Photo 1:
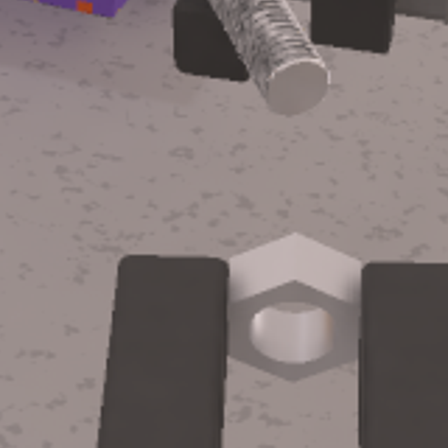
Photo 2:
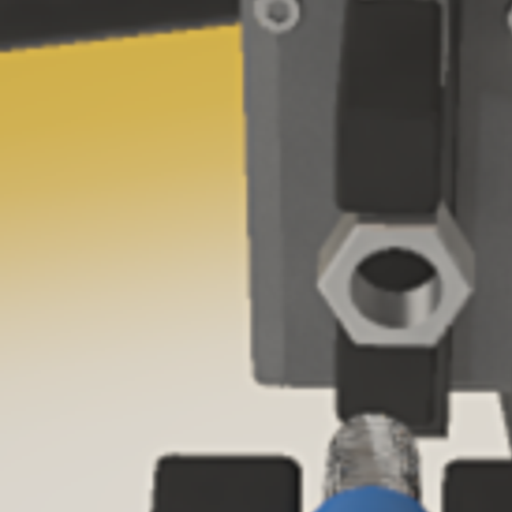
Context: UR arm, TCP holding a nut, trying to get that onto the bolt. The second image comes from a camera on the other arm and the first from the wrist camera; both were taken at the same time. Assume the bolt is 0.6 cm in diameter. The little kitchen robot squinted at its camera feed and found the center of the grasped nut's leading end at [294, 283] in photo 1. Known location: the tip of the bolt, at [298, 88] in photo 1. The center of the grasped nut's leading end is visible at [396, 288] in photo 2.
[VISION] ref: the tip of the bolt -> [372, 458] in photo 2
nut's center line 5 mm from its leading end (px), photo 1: [293, 331]
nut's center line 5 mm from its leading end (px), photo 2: [397, 253]
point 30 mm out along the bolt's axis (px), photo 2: [373, 368]
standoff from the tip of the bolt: 20.1 mm
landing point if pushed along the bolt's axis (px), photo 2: [398, 339]
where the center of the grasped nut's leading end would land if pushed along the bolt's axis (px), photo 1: [210, 121]
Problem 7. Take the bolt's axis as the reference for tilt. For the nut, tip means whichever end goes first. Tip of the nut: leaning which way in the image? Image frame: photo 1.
Right
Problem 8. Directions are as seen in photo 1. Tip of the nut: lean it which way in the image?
Left
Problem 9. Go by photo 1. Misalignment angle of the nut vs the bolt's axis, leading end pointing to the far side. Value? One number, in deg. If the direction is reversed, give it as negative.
7
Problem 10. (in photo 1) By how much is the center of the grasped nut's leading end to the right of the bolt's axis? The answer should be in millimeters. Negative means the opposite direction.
-7.6
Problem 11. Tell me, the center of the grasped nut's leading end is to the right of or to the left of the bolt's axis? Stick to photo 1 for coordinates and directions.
left
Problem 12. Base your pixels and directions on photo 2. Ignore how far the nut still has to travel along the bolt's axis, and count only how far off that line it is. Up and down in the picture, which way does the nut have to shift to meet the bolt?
Down
